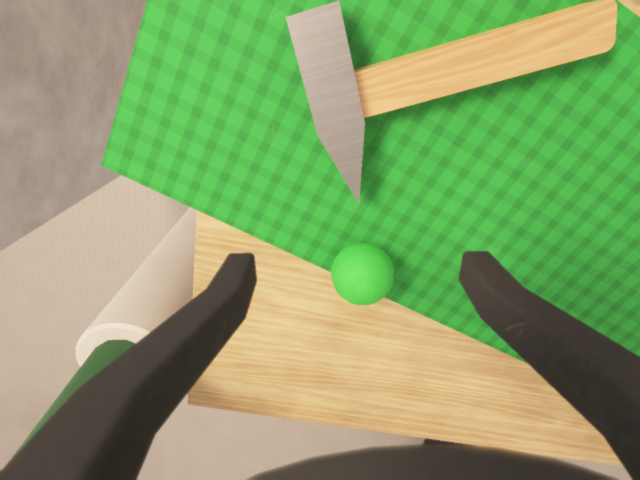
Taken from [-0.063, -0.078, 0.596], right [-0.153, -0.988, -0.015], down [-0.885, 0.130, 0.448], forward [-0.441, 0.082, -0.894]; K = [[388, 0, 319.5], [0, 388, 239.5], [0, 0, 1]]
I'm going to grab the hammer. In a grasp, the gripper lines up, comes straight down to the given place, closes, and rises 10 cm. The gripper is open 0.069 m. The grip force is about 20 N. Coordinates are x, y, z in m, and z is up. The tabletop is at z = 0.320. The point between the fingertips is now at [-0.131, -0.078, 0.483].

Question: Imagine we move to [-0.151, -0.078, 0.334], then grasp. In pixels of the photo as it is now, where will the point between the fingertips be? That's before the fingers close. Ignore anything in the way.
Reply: [346, 183]

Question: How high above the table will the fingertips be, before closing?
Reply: 0.014 m

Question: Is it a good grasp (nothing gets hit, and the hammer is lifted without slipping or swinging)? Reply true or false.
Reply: false
